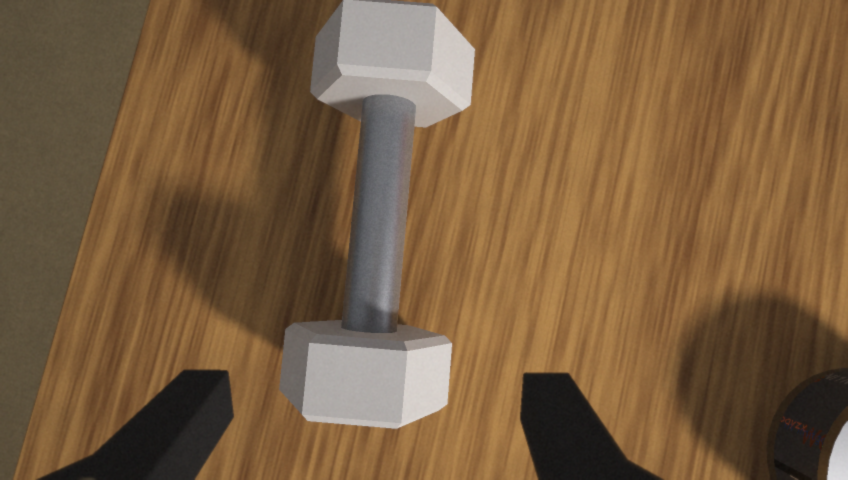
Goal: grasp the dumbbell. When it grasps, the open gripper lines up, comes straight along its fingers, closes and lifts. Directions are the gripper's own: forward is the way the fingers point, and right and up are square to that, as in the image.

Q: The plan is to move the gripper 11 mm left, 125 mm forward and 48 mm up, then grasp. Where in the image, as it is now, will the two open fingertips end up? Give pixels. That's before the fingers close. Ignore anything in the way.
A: [310, 129] and [448, 130]

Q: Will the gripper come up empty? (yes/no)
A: yes

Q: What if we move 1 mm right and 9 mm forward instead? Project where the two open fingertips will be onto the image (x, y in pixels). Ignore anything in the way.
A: [251, 372] and [518, 374]

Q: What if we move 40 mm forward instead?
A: [287, 313] and [494, 314]

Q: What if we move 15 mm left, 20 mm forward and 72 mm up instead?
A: [161, 34] and [450, 36]
